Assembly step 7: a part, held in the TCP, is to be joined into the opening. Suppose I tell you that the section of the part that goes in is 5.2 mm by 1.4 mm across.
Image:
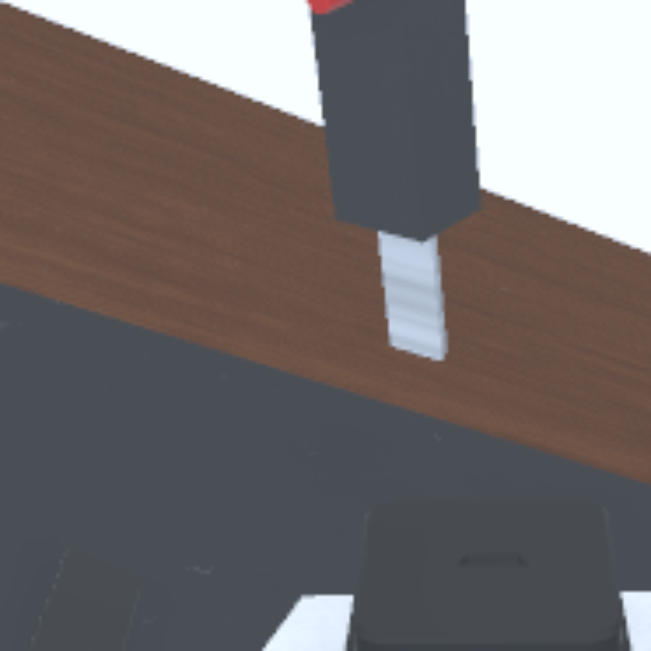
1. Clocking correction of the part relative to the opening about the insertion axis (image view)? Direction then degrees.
CCW 38 deg

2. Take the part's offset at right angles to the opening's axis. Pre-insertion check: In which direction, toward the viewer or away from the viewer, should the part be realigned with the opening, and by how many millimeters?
Away from the viewer, 3.4 mm

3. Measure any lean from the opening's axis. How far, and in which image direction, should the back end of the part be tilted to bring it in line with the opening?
4° to the right

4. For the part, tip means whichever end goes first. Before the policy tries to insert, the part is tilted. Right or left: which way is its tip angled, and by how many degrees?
Right, 4 degrees

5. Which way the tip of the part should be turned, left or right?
It should be turned to the left.

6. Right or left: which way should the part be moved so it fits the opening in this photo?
right

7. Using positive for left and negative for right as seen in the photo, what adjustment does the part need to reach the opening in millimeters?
-5.3 mm

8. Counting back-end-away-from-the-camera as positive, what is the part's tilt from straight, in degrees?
-4 degrees
